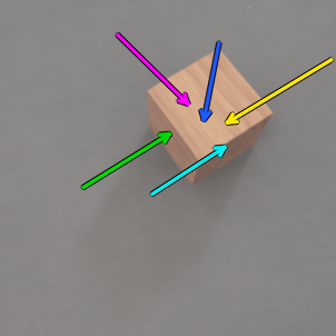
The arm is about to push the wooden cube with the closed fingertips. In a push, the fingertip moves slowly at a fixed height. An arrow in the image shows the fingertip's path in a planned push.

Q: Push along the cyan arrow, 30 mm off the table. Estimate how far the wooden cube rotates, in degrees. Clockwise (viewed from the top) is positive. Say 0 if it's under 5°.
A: -30
